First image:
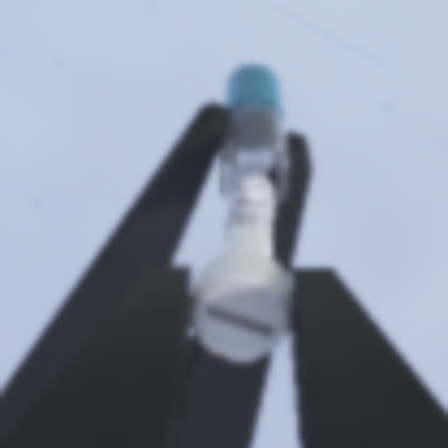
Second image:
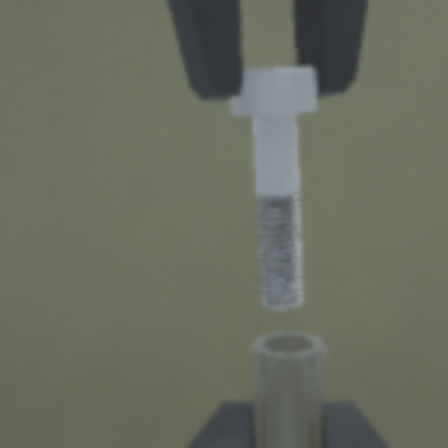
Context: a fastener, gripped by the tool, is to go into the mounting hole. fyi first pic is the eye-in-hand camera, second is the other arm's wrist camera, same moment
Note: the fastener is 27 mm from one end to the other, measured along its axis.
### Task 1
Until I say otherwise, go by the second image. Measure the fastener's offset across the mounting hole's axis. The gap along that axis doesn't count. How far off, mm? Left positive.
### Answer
0.6 mm
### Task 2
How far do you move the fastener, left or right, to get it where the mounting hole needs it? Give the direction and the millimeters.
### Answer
0.6 mm right
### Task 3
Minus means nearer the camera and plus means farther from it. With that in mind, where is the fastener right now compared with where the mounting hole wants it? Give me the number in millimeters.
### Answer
+1.1 mm
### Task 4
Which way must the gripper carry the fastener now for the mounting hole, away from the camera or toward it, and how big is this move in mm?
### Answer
Toward the camera, 1.1 mm.
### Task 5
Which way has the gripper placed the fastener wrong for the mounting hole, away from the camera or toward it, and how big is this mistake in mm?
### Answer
Away from the camera, 1.1 mm.
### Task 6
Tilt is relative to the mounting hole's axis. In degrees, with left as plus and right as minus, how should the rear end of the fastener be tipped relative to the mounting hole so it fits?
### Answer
-2°
